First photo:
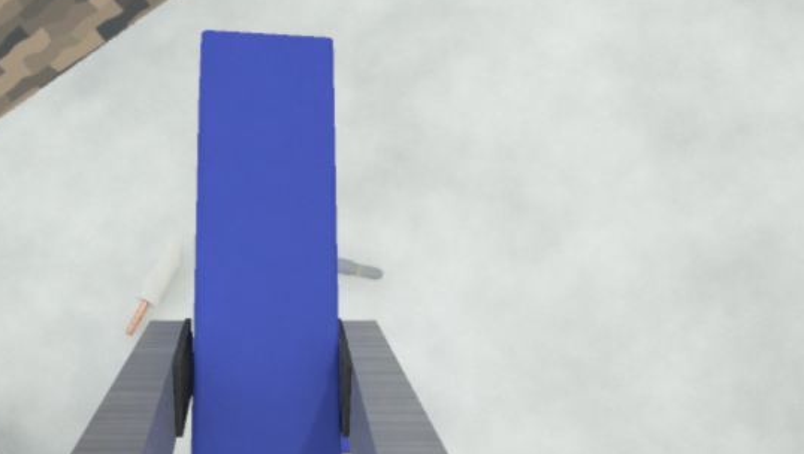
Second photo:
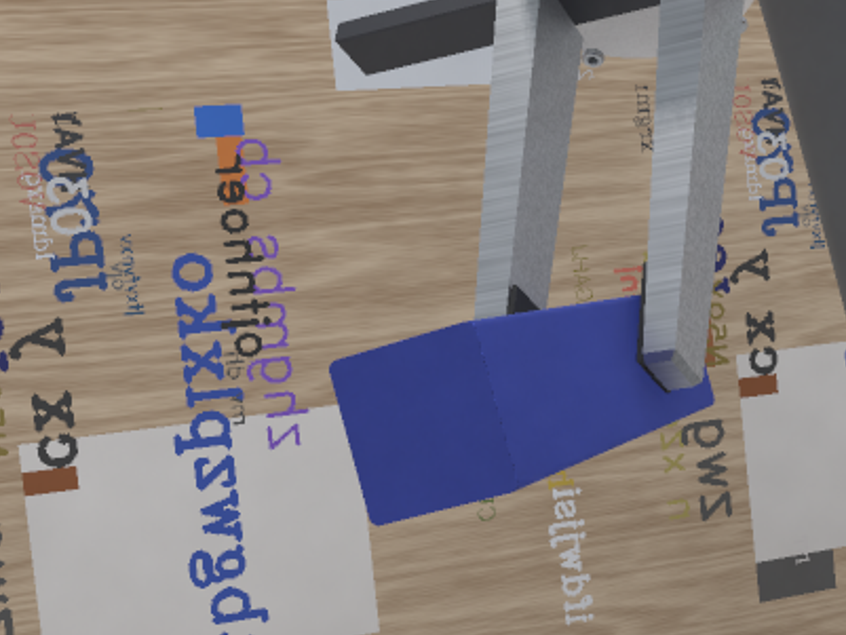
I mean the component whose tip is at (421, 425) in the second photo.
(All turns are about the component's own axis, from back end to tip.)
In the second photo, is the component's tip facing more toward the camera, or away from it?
toward

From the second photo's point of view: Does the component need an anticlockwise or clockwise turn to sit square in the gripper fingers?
clockwise

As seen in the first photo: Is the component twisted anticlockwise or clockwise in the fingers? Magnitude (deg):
clockwise, 6°

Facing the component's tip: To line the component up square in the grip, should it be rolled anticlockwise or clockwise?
clockwise
